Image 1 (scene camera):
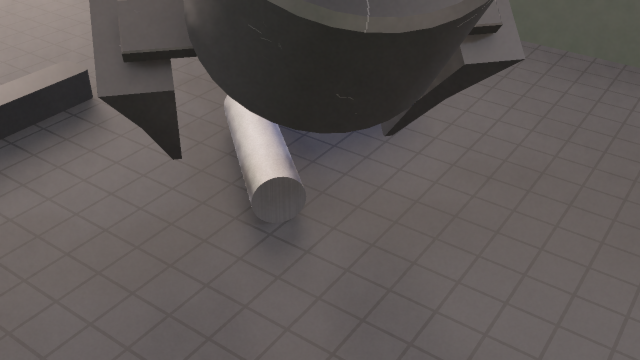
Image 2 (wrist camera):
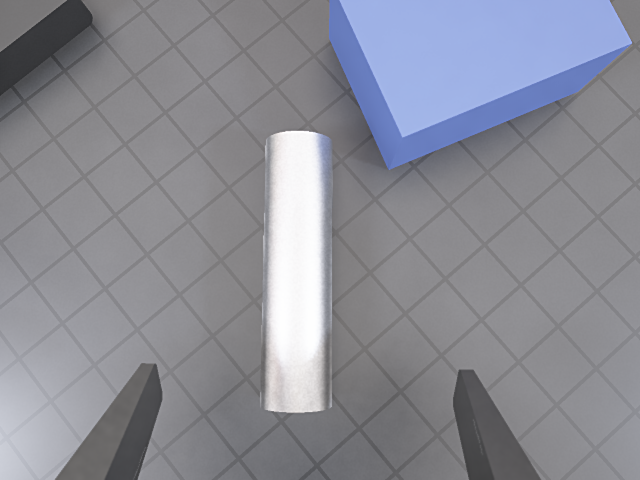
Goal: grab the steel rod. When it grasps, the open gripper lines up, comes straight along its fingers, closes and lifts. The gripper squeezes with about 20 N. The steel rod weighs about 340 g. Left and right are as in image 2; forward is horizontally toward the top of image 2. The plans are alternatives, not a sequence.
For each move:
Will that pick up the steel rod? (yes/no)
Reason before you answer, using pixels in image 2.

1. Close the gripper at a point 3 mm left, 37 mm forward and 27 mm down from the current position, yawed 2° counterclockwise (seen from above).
Open fingertips: [178, 267] and [424, 261]
Their height above the table: 13 mm
Way in: clear.
The fingers overlap it by 22 mm from their tips.
Width at the pads: 23 mm
Once gripped, the pads press on it head-on.
Weight: about 340 g
Center of mass: [297, 269]
The pads can hold that.
Answer: yes

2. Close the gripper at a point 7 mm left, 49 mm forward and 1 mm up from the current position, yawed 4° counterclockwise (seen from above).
Open fingertips: [143, 223] and [427, 209]
Their height above the table: 40 mm
Way in: clear.
Between the pads: nothing. They close 14 mm short of it.
Answer: no

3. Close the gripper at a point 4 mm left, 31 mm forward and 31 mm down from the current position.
Open fingertips: [177, 280] and [420, 284]
Their height above the table: 9 mm
Way in: clear.
The fingers overlap it by 26 mm from their tips.
Width at the pads: 24 mm
Once gripped, the pads press on it head-on.
Weight: about 340 g
Center of mass: [297, 269]
The pads can hold that.
Answer: yes

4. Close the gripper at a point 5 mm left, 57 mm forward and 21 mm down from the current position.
Open fingertips: [171, 203] and [421, 207]
Their height above the table: 18 mm
Way in: clear.
The fingers overlap it by 14 mm from their tips.
Width at the pads: 23 mm
Once gripped, the pads press on it about 15° from head-on.
Weight: about 340 g
Center of mass: [297, 269]
The pads can hold that.
Answer: yes

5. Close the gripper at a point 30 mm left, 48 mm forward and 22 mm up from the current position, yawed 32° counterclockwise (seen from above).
Open fingertips: [46, 292] and [330, 126]
Their height above the table: 61 mm
Way in: clear.
Between the pads: nothing. They close 50 mm to the side of it.
Answer: no
